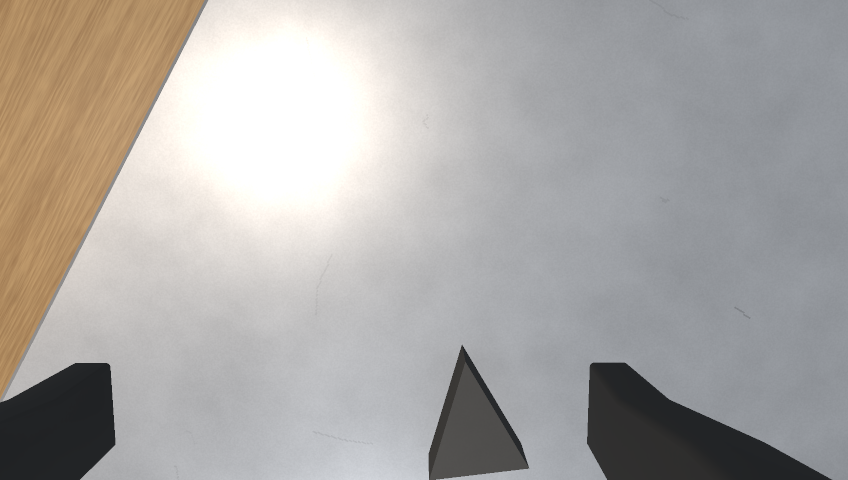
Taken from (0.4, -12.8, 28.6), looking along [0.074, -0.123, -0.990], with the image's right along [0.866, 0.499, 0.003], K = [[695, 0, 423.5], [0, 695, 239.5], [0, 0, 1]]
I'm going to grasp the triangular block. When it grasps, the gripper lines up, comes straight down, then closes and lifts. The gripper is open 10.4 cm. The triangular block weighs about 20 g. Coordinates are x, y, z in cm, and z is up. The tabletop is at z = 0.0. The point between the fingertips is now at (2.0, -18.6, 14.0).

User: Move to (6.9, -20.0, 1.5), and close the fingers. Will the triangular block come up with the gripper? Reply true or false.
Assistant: true
